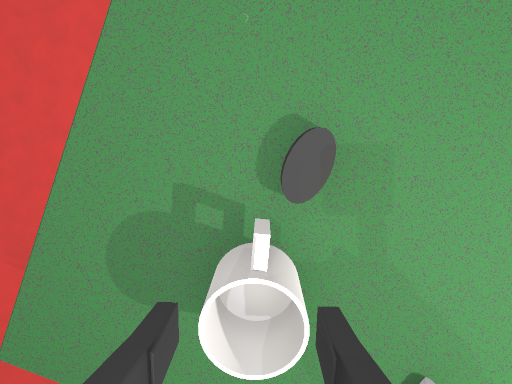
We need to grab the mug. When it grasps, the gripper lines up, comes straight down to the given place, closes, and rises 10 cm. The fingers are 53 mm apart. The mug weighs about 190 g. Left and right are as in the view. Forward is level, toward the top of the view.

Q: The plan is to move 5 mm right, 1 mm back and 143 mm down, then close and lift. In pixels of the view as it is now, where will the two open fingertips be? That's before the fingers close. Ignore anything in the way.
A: (228, 223) and (294, 224)

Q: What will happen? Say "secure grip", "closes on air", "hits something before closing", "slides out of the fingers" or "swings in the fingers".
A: secure grip
